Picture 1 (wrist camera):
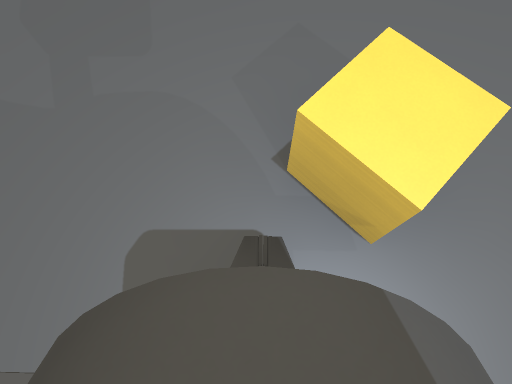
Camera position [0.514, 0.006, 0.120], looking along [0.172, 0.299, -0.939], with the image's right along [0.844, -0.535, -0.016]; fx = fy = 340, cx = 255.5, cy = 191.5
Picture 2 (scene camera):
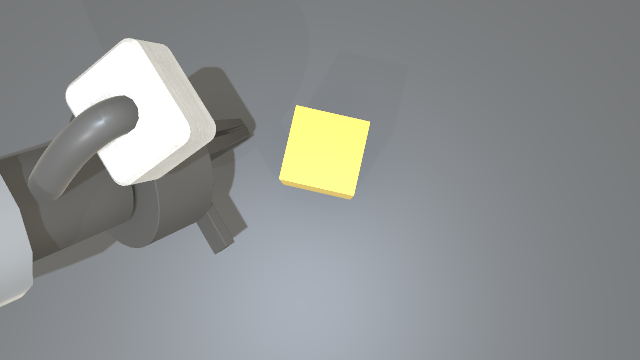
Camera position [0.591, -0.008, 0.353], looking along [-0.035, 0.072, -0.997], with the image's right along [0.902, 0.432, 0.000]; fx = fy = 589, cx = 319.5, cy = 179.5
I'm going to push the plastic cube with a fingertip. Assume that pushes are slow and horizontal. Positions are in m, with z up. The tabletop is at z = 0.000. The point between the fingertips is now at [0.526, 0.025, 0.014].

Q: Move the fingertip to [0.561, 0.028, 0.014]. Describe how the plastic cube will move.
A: It slides along with almost no turn.

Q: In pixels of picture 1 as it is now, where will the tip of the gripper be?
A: [343, 177]

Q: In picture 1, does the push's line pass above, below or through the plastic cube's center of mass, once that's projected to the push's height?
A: Through it

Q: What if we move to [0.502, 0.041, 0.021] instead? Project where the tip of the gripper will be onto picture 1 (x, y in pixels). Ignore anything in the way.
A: [164, 234]

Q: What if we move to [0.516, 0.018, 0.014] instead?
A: [245, 278]

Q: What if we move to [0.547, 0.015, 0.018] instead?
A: [334, 229]
